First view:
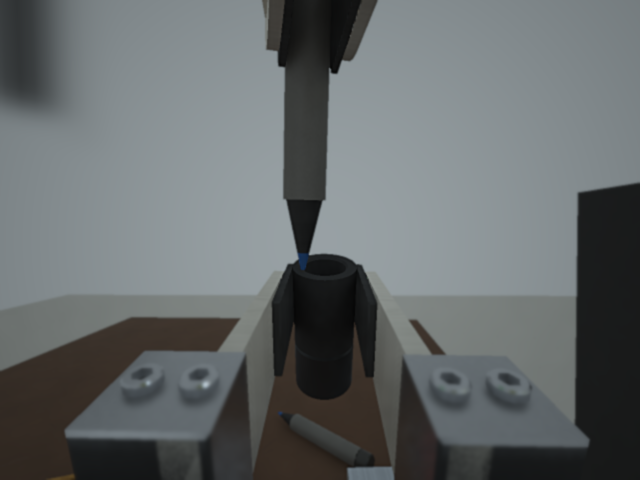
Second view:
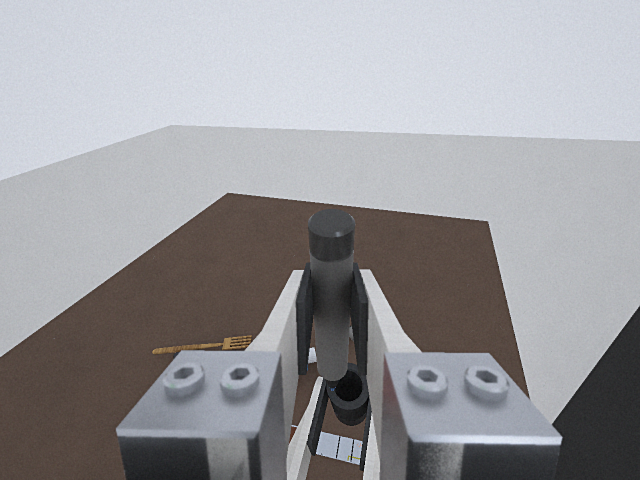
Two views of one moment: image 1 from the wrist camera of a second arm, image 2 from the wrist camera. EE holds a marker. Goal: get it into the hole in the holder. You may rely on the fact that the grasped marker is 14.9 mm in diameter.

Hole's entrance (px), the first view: x=324, y=265
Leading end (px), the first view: x=302, y=269
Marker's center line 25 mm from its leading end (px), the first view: x=304, y=198
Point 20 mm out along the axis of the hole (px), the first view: x=325, y=213
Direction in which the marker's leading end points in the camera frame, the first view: [-0.03, 0.99, 0.12]
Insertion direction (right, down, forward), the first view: [0.00, 0.94, 0.33]
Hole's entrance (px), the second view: x=348, y=385
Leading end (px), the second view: x=332, y=389
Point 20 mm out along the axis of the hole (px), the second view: x=346, y=374
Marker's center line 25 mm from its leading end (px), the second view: x=332, y=365
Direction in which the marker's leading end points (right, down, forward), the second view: [0.03, 0.78, 0.62]
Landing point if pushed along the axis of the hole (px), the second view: x=332, y=389
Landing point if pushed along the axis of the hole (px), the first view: x=302, y=270
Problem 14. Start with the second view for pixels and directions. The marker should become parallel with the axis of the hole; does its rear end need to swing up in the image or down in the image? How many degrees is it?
12° down
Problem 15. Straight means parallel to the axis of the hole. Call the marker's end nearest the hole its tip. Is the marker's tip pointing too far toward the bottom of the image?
Yes
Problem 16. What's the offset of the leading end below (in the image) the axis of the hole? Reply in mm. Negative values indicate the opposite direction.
2.2
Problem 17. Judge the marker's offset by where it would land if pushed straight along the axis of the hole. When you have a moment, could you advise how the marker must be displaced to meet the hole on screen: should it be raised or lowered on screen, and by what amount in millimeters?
Raised, 2.2 mm
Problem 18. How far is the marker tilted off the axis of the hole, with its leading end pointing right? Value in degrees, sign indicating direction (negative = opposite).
-4
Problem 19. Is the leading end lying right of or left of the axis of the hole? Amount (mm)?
8.6 mm left
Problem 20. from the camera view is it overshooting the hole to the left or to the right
to the left
